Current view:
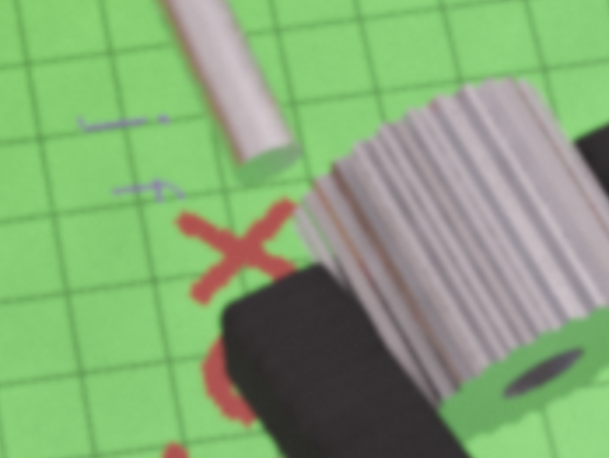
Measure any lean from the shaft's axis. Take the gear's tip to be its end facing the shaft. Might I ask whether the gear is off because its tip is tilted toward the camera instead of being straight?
Yes
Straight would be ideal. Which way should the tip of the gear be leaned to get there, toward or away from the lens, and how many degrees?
Away from the lens, 2°
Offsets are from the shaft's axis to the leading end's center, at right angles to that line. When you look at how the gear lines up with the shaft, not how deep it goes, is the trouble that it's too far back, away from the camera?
Yes
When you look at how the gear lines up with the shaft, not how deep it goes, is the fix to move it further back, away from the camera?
No
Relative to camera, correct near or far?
Near
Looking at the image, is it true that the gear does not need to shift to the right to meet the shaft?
Yes
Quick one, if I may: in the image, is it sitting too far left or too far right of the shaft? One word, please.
right
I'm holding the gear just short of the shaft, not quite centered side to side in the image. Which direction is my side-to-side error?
Rightward.
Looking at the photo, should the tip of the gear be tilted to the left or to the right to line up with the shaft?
To the right.
